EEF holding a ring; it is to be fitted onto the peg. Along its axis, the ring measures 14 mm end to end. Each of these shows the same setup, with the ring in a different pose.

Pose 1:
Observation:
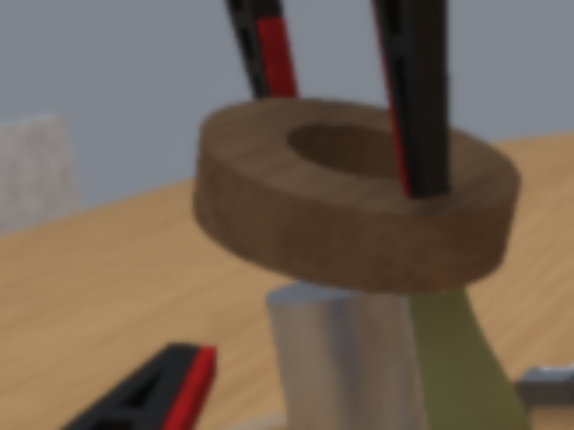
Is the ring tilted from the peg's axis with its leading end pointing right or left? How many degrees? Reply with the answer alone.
left, 17.2°
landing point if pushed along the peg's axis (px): (361, 284)
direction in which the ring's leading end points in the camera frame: [-0.18, 0.90, 0.40]

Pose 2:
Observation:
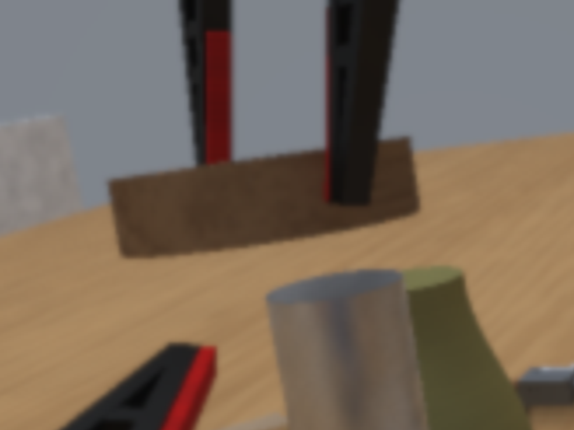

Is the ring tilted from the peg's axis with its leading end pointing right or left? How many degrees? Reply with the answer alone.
left, 1.0°
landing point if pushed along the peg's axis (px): (283, 285)
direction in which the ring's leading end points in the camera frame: [0.14, 0.98, 0.13]

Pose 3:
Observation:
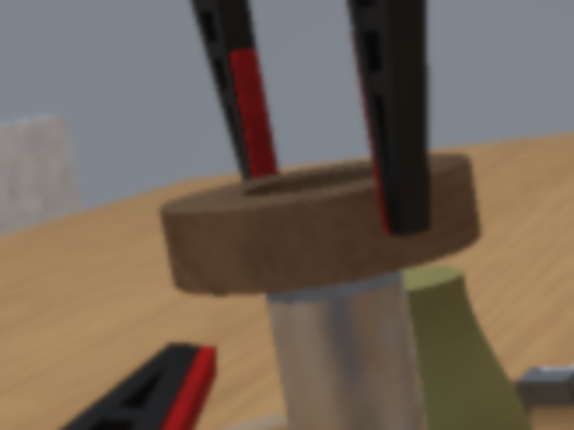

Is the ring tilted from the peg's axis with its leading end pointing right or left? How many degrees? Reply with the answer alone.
0.0°
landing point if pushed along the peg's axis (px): (334, 285)
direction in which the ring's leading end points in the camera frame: [0.15, 0.97, 0.19]

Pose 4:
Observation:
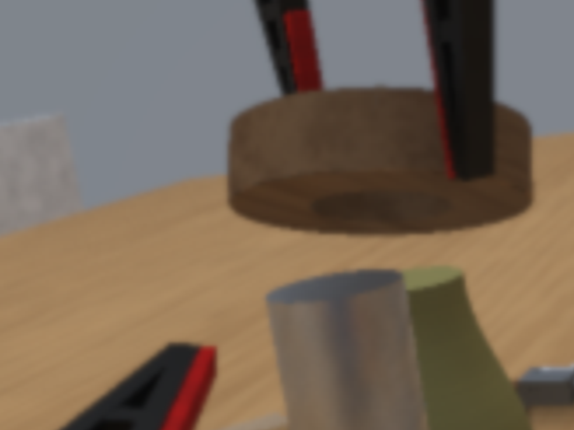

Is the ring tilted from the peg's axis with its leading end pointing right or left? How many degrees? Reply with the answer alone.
left, 8.9°
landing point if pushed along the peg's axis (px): (392, 270)
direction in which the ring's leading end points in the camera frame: [0.02, 0.99, -0.16]
